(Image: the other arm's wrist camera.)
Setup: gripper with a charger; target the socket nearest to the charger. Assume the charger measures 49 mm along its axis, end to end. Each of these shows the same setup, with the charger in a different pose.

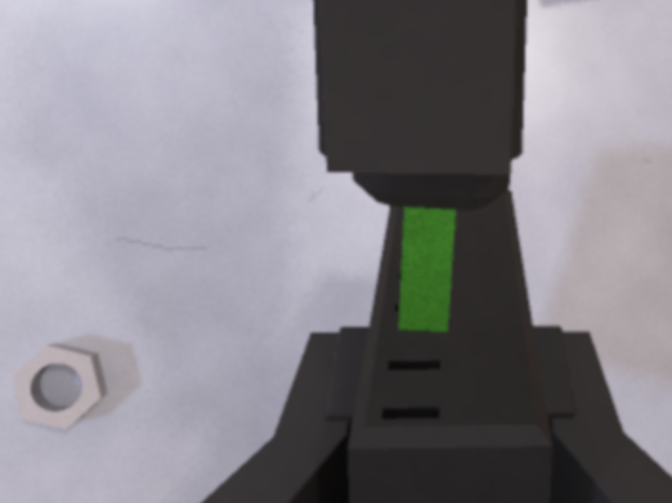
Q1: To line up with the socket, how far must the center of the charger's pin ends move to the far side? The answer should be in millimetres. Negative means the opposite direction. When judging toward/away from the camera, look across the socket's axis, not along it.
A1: -2.2
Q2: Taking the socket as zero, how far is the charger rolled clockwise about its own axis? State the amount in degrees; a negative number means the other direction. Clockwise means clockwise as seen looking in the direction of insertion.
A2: 0
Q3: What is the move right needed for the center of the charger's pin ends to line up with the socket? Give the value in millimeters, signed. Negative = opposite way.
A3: -1.7
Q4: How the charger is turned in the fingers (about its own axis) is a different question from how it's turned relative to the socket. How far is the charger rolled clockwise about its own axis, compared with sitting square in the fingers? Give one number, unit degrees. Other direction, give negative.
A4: 0
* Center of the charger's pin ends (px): [424, 308]
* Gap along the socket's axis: 11.1 mm

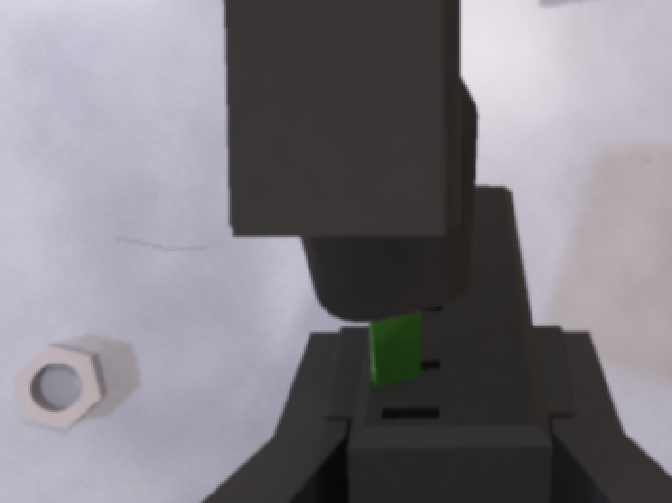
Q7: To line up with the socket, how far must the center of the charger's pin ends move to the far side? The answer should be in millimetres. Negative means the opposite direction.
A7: -6.3
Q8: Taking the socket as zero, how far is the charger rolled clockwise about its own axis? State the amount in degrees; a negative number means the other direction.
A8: -17
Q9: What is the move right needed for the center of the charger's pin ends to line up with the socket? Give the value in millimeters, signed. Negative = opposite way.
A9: 3.6
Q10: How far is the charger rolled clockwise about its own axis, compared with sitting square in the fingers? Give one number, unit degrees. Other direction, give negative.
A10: -18
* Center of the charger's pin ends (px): [385, 344]
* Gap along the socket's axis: 3.4 mm

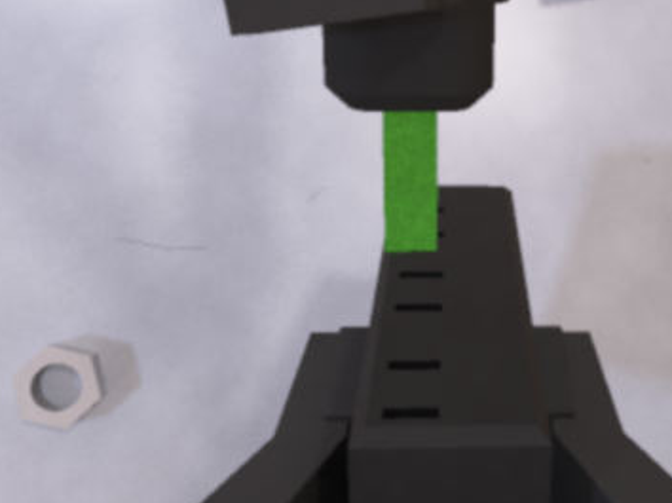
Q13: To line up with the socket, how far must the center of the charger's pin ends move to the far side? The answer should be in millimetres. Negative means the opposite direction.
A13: 1.9
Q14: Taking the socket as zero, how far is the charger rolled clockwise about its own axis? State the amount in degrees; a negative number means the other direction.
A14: -4
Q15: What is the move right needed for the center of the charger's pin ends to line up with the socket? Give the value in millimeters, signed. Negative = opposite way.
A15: 0.3
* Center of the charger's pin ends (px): [409, 232]
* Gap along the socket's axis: 23.9 mm

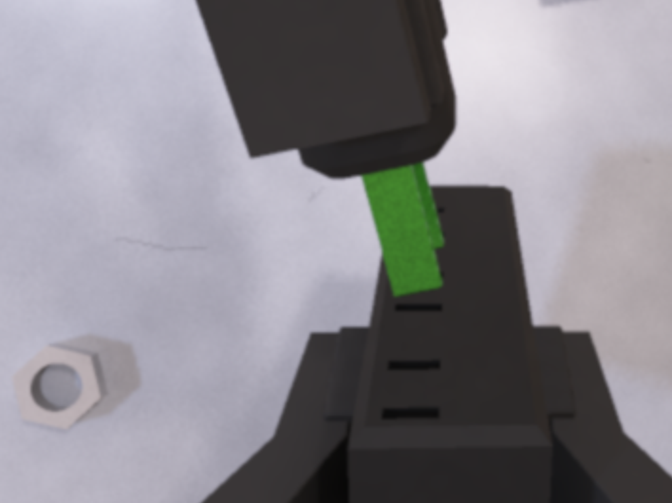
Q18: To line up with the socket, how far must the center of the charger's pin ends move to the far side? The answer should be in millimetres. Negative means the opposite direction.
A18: -4.6
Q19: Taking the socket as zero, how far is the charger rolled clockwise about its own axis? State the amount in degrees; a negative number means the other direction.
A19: 1
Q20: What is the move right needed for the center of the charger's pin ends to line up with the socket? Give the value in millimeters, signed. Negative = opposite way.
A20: -1.2
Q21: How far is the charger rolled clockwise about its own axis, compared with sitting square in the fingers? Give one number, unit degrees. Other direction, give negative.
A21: 0
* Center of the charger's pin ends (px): [420, 269]
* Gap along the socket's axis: 15.7 mm

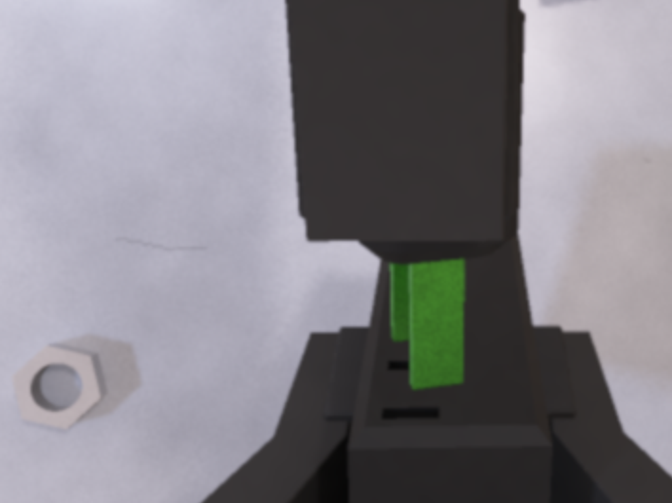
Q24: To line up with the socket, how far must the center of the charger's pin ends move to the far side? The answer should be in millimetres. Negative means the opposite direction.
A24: 5.9
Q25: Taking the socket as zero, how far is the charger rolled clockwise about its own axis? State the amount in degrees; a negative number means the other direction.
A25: -14
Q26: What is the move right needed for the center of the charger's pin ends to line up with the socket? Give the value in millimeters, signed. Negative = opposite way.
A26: -1.8
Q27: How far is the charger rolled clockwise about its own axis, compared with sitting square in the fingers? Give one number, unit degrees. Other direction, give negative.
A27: -14
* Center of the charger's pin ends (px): [425, 360]
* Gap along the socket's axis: 7.5 mm

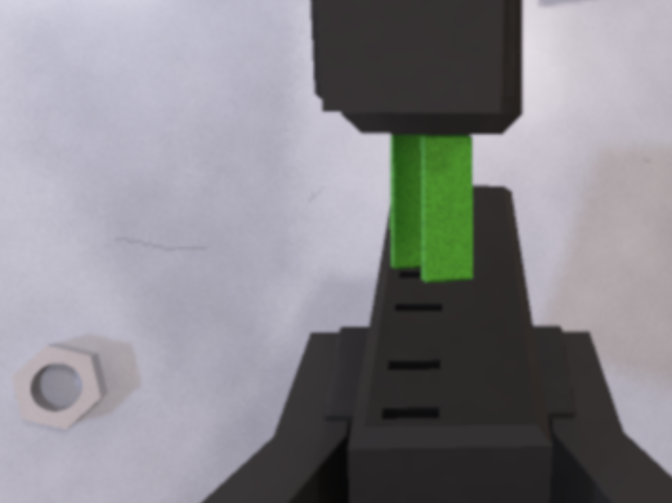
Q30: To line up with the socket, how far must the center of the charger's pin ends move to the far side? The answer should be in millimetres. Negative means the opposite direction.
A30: 0.8
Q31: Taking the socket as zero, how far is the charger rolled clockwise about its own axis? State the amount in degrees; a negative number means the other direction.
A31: -21
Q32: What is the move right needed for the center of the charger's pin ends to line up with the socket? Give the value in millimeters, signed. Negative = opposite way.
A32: -2.5
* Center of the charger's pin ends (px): [430, 274]
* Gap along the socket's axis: 17.5 mm

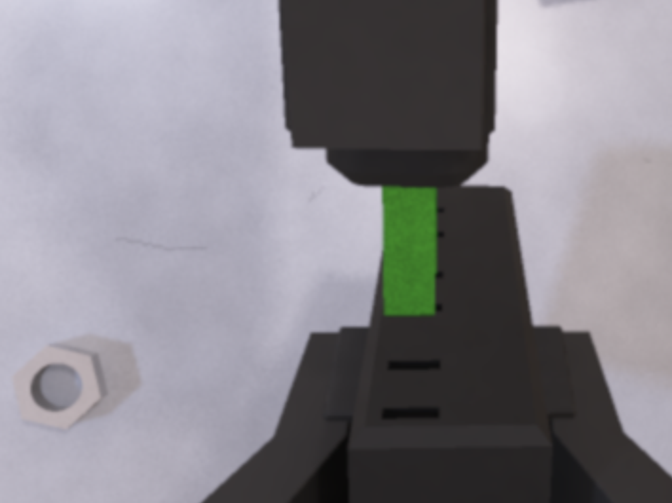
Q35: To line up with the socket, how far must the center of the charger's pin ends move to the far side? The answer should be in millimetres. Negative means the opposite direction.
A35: 0.0
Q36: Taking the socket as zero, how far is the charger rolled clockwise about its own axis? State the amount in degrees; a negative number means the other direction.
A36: 0
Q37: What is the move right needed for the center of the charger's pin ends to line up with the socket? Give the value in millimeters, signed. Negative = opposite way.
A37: 0.0
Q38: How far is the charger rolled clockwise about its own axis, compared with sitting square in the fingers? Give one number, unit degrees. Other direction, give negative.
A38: 0
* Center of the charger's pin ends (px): [411, 292]
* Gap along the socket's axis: 14.5 mm

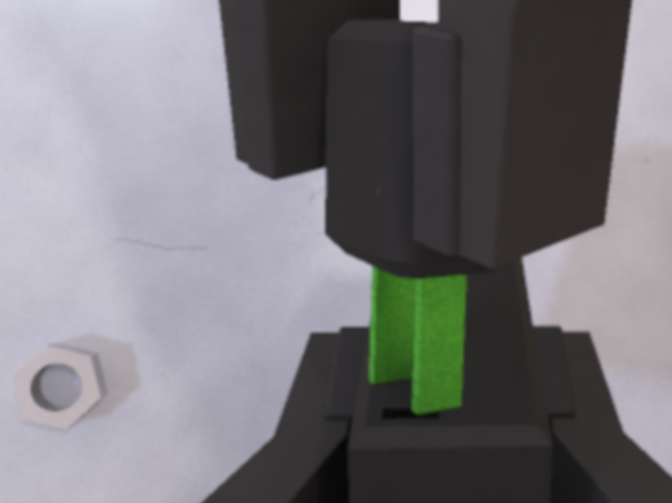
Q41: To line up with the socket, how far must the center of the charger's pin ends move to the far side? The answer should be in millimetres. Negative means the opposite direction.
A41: 4.6
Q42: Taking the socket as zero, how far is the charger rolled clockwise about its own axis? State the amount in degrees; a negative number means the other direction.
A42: -30
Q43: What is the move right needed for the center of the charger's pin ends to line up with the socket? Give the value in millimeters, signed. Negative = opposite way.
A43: -0.1
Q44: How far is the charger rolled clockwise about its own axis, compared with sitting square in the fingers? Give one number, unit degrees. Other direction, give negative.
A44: 14
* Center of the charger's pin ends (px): [413, 395]
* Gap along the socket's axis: 1.6 mm
